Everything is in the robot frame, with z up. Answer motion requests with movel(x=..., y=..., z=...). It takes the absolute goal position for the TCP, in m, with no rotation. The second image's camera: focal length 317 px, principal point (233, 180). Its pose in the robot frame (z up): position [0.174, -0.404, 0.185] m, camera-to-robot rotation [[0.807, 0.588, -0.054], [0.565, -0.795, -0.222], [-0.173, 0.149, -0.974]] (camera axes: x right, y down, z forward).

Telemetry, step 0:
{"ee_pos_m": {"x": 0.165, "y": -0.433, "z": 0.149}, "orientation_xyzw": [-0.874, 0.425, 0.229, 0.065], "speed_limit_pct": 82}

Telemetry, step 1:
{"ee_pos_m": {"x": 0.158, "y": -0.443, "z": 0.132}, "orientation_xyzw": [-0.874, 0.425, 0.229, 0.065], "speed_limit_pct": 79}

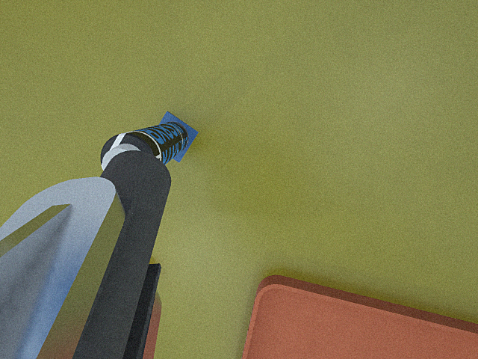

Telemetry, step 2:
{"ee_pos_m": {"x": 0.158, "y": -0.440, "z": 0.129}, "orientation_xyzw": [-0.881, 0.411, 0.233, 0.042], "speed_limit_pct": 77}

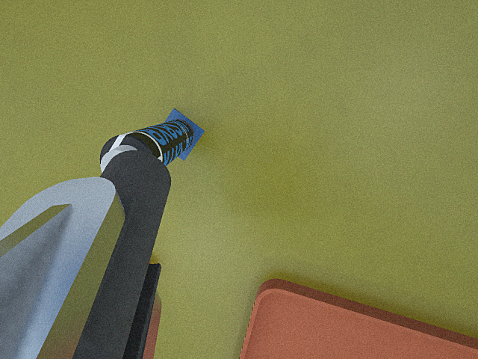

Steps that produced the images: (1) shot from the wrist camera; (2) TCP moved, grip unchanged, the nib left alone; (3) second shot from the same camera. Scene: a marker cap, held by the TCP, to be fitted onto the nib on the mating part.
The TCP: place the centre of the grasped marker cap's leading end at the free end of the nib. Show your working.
Now at {"x": 0.158, "y": -0.440, "z": 0.129}
Move by {"x": -0.012, "y": -0.008, "z": -0.011}
x: 0.158 - 0.012 = 0.146
y: -0.440 - 0.008 = -0.448
z: 0.129 - 0.011 = 0.118
Answer: movel(x=0.146, y=-0.448, z=0.118)
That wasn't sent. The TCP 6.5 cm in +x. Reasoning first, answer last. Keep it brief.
Now at {"x": 0.158, "y": -0.440, "z": 0.129}
Move by {"x": 0.065, "y": 0.000, "z": 0.000}
x: 0.158 + 0.065 = 0.223
y: -0.440 + 0.000 = -0.440
z: 0.129 + 0.000 = 0.129
Answer: movel(x=0.223, y=-0.440, z=0.129)
